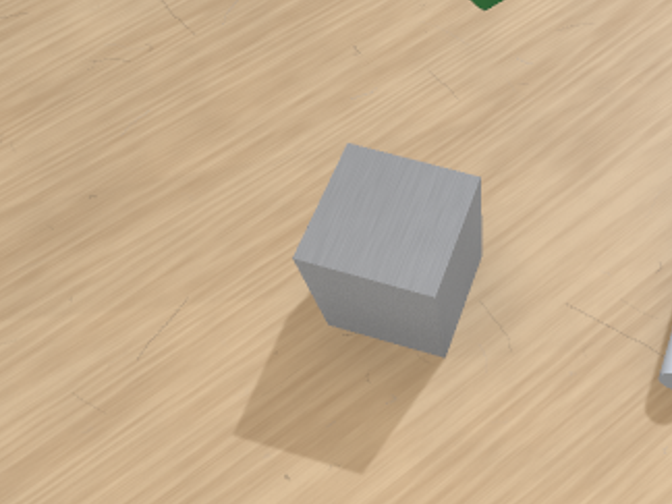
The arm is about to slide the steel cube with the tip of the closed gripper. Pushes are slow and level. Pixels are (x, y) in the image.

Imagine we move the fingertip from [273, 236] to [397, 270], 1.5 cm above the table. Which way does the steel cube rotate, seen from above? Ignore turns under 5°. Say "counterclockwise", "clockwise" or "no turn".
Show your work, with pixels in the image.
In the image, it goes mostly right.
The center of mass is at [399, 256]. Projected to the push's height, it's at [402, 271].
The push's line passes through the center of mass.
Pushing right, through the center of mass, slides it with almost no turn.
Answer: no turn
